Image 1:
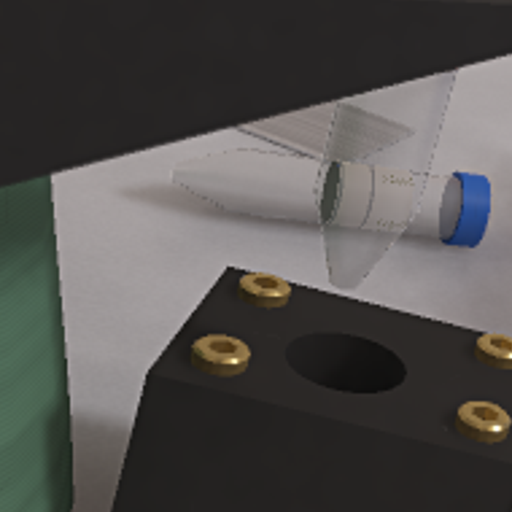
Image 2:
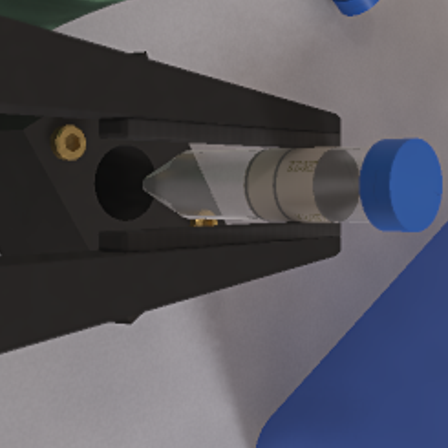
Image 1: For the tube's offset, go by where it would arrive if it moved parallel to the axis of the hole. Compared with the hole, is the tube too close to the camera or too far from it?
Too close

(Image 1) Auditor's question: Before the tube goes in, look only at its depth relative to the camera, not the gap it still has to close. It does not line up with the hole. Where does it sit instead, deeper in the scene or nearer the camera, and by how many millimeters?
Nearer the camera, 3.6 mm

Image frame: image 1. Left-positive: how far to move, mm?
-2.5 mm

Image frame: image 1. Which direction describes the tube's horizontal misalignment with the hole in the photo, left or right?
Left
